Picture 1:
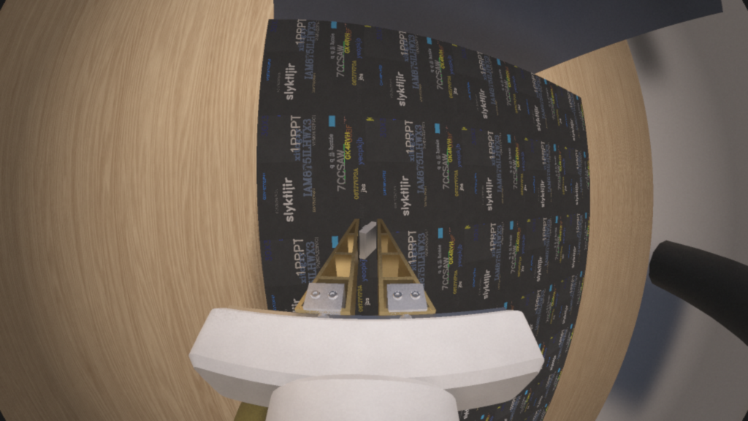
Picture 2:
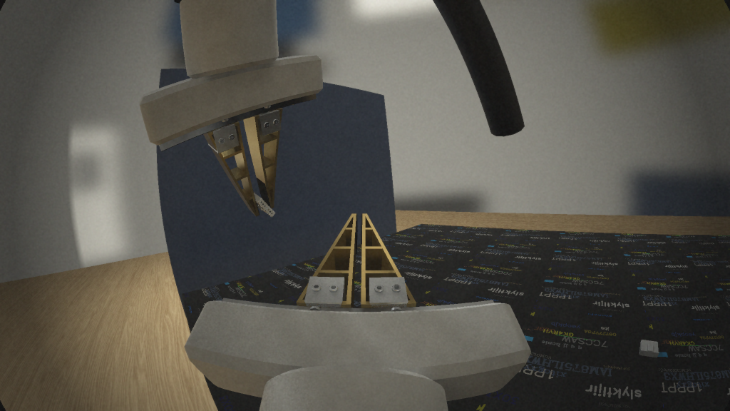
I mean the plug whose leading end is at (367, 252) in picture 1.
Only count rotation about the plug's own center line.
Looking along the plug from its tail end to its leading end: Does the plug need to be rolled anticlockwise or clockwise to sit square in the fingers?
Anticlockwise

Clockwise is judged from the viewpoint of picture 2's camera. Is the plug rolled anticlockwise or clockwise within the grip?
Anticlockwise
